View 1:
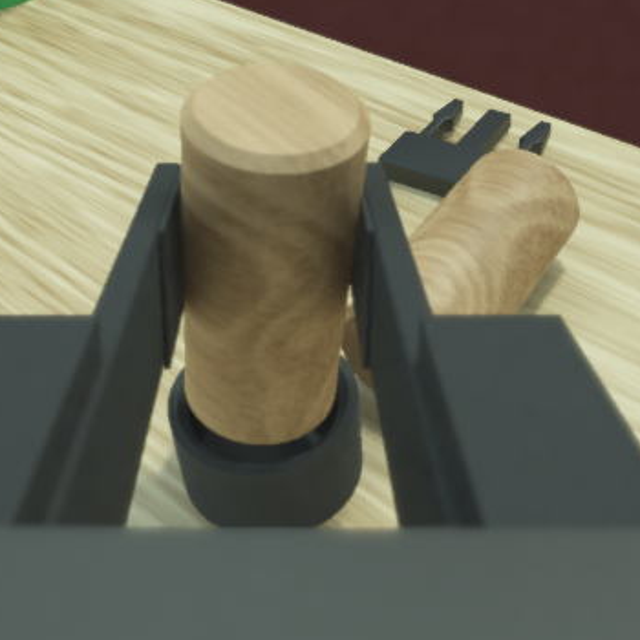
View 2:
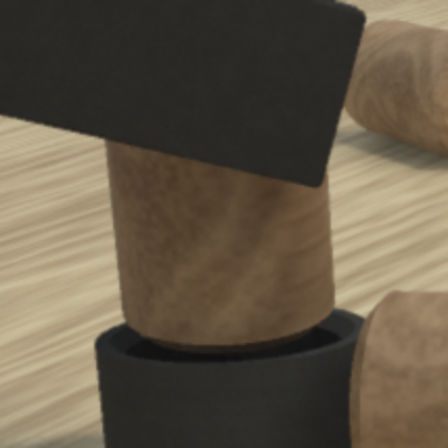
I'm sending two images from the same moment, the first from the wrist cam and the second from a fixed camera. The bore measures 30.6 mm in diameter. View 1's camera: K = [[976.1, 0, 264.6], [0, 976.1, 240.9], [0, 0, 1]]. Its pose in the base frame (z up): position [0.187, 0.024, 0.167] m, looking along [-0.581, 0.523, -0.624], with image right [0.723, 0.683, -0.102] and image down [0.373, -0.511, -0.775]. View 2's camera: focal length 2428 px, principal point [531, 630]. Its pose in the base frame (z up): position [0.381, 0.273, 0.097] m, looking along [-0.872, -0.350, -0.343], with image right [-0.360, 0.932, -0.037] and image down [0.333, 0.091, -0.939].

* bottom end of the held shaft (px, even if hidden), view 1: [259, 390]
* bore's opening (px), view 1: [262, 396]
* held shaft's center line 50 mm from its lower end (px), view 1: [271, 192]
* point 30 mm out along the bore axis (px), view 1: [245, 284]
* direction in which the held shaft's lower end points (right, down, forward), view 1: [-0.04, 0.75, 0.65]
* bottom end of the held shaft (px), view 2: [230, 318]
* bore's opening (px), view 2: [232, 333]
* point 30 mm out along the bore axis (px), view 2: [215, 116]
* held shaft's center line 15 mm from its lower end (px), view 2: [222, 215]
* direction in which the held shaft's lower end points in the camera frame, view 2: [0.02, 0.88, 0.48]
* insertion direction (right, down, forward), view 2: [0.04, 0.94, 0.34]
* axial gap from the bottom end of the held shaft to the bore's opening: 2.0 mm
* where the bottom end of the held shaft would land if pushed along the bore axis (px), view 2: [231, 332]
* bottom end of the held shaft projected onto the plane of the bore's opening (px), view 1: [260, 397]

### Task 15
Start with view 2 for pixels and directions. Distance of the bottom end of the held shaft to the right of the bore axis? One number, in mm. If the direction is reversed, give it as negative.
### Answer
-0.2

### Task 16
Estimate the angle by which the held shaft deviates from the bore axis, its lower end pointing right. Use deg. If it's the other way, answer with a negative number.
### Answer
0

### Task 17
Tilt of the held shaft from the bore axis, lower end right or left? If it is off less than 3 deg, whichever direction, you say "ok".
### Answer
ok

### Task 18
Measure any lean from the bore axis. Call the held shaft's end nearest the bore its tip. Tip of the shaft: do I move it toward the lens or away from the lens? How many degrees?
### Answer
Toward the lens, 9°
